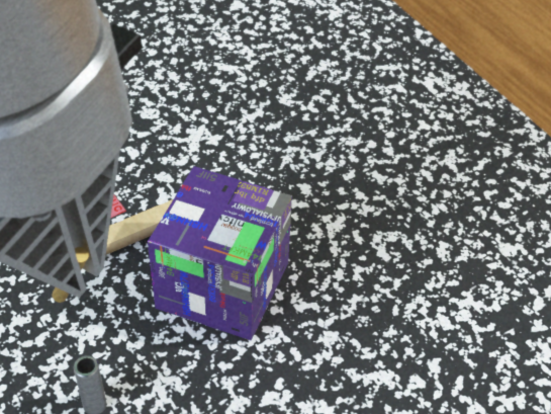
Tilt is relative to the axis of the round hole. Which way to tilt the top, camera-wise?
Away from the camera.

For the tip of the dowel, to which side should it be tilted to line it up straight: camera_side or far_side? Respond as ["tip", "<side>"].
["tip", "camera_side"]

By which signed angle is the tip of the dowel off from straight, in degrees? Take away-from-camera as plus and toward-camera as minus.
+20.4°

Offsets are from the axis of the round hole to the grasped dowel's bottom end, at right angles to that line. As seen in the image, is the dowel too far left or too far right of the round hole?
Too far left

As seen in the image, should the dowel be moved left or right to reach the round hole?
Right

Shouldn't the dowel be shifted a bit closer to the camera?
Yes

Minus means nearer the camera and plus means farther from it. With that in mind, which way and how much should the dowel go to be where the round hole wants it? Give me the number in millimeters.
-4.0 mm

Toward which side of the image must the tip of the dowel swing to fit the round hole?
Right
